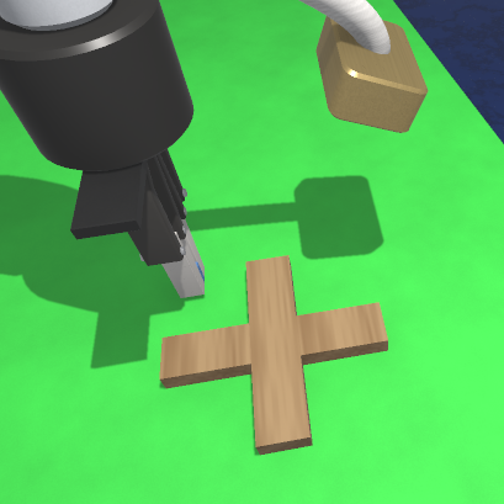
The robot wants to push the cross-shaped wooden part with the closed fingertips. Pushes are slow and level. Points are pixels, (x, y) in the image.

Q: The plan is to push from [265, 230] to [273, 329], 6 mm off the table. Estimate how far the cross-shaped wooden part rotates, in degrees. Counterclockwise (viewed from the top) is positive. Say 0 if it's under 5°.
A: 0
